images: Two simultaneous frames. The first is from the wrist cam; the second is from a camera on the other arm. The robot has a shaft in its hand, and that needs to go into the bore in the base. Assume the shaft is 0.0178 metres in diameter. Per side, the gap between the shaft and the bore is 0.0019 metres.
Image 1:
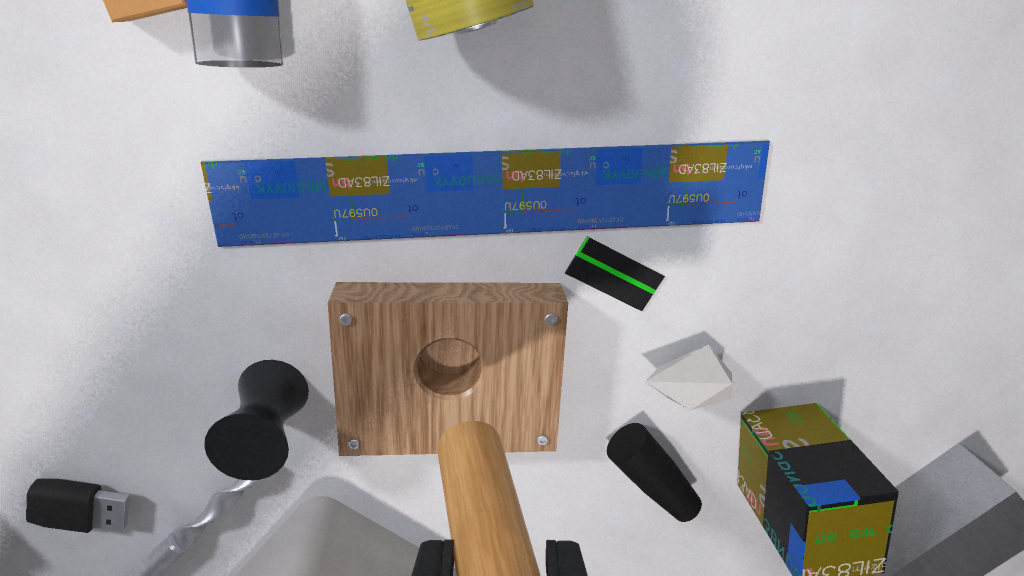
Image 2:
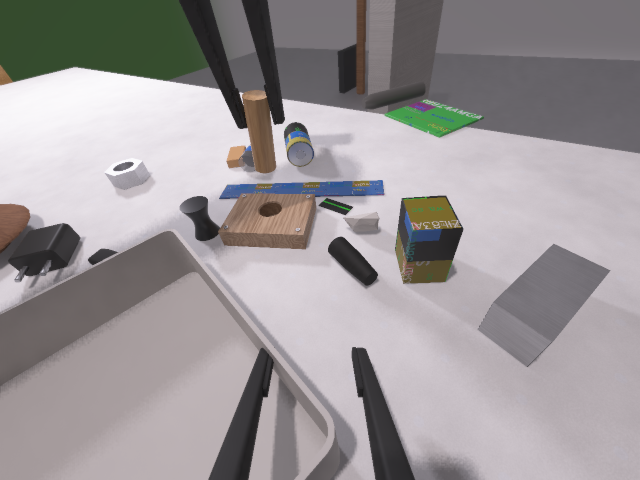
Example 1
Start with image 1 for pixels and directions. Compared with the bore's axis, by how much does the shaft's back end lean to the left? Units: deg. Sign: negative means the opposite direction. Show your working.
Tip at [469, 447]
30 mm back along its center line: [487, 529]
If it were straight, that would be at [473, 525]
The difference has a component of 14.6 px to the right
At about 4.26 px/mm, that's 14.6 / 4.26 = 3.4 mm
Its back end leans asin(3.4 / 30) = 7° that way, so its tip points to the left
=> -7

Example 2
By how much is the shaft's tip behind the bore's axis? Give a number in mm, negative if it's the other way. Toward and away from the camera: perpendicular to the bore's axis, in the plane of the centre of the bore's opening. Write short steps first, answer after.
Image 1: tip at [469, 447], bore at [449, 369]
Image 2: tip at [265, 167], bore at [270, 208]
Let g be the gap along the axis, d the offset away from image 1's camera, and s the offset to the right in image 1
s ≈ 5.4 mm
In image 1 it looks 21.3 mm out along the axis: 0.5 g + 0.87 d - 0.02 s = 21.3
In image 2 it looks 34.2 mm out along the axis: 0.82 g - 0.53 d - 0.23 s = 34.2
Solving: g = 43.1 mm, d = -0.2 mm
=> -0.2

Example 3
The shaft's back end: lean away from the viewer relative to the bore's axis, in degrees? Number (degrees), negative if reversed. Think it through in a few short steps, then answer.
Tip at [469, 447]
30 mm back along its center line: [487, 529]
If it were straight, that would be at [473, 525]
The difference has a component of 5.6 px away from the viewer
At about 3.31 px/mm, that's 5.6 / 3.31 = 1.7 mm
Its back end leans asin(1.7 / 30) = 3° that way, so its tip points toward the viewer
=> 3

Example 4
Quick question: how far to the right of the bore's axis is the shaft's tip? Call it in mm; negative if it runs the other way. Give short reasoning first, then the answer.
Tip at [469, 447], bore at [449, 369]
Gap along the axis ≈ 43.3 mm
Pushed straight in, it lands at [465, 368]
Its miss has a component of 16.2 px to the right
Scale that way ≈ 2.99 px/mm
Offset = 16.2 / 2.99 = 5.4 mm
=> 5.4
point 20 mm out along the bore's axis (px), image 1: [449, 402]
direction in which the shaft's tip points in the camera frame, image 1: [-0.20, -0.44, 0.88]
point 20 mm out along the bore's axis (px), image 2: [265, 190]
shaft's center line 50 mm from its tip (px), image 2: [256, 105]
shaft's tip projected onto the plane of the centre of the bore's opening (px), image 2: [276, 208]
